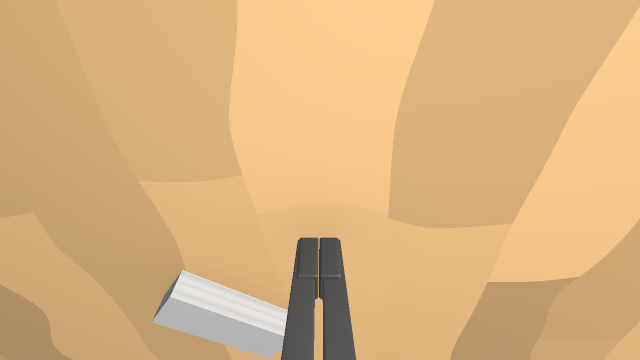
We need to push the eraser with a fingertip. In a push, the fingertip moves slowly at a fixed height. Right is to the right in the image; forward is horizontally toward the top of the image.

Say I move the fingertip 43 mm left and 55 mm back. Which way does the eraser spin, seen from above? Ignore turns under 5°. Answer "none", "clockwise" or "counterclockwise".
clockwise

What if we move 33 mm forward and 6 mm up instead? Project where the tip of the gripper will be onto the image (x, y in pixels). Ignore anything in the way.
(318, 184)
